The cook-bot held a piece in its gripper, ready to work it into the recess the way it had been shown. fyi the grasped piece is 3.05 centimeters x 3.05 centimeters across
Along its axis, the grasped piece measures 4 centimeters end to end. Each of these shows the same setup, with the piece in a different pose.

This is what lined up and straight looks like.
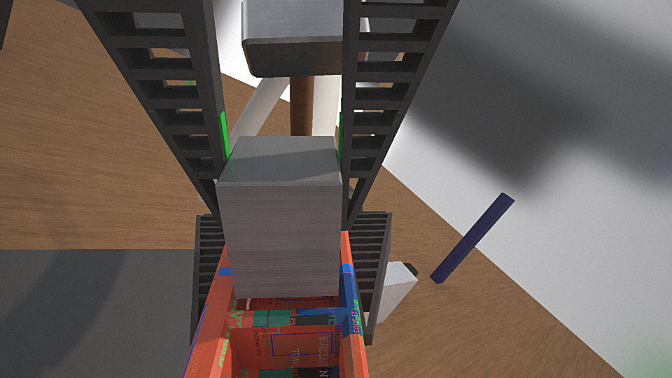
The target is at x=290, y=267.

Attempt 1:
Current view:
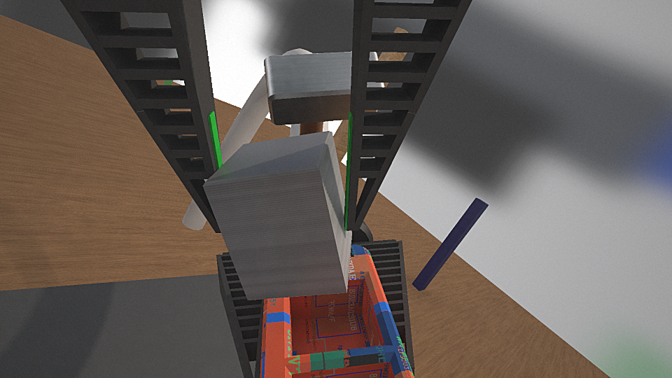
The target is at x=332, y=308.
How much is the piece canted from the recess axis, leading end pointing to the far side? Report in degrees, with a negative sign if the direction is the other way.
-4
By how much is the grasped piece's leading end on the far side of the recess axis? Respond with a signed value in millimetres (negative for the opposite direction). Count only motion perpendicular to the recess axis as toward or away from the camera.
-0.5
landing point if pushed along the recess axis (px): x=307, y=310

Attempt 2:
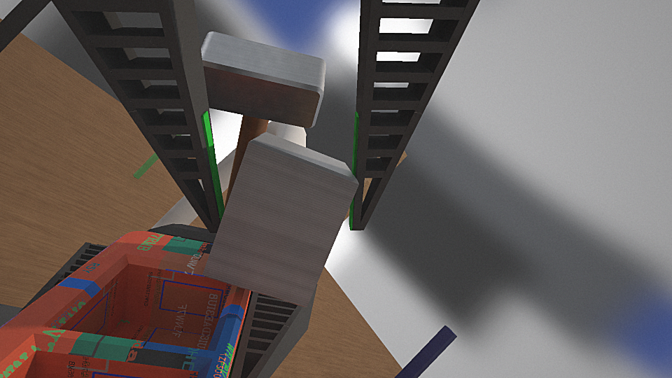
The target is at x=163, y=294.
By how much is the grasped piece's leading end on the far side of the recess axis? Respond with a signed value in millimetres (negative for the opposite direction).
13.9
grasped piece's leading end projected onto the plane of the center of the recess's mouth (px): x=259, y=278

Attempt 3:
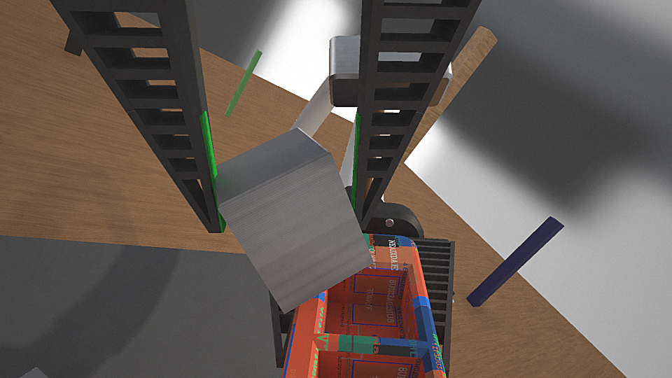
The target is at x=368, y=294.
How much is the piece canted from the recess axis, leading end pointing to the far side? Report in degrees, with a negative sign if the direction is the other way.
2
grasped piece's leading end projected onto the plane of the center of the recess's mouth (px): x=315, y=292

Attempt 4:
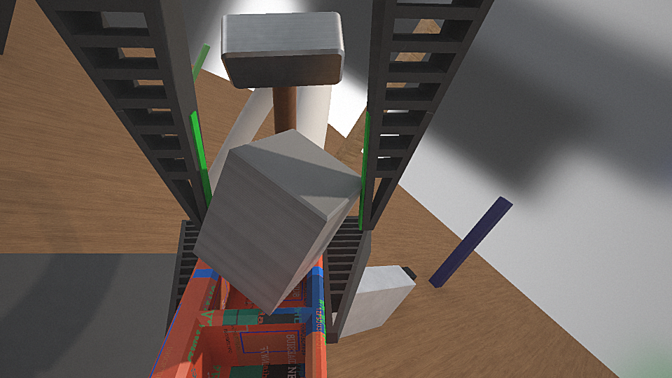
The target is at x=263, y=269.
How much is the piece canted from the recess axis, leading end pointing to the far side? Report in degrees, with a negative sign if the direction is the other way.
9
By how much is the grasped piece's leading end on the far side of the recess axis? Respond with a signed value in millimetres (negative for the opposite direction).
-4.3
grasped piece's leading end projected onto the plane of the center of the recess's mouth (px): x=261, y=278

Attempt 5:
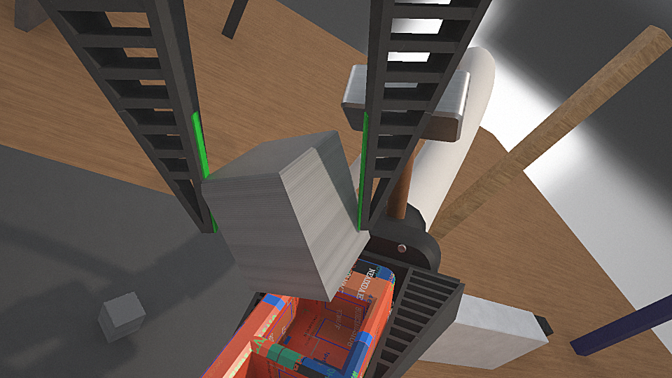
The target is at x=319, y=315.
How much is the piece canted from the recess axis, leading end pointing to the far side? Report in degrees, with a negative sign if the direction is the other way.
-9
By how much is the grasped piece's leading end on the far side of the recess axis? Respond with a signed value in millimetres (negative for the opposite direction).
-2.6
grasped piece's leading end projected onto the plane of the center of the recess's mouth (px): x=314, y=321

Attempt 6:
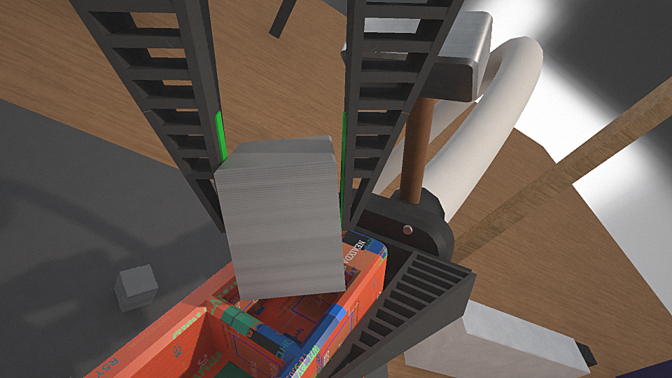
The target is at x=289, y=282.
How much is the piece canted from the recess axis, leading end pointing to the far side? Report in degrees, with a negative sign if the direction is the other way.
-10
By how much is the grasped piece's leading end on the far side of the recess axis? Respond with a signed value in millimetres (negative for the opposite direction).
1.4
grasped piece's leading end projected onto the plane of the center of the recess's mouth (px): x=297, y=278

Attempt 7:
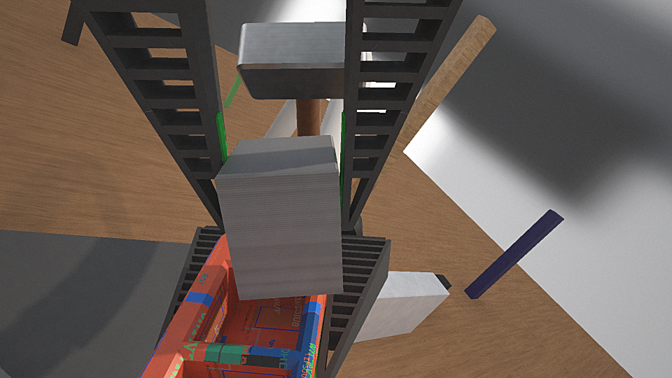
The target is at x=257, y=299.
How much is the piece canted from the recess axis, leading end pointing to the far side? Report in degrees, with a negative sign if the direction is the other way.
-6
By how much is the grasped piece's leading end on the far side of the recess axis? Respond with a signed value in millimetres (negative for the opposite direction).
2.2
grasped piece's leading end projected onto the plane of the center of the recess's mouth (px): x=295, y=288
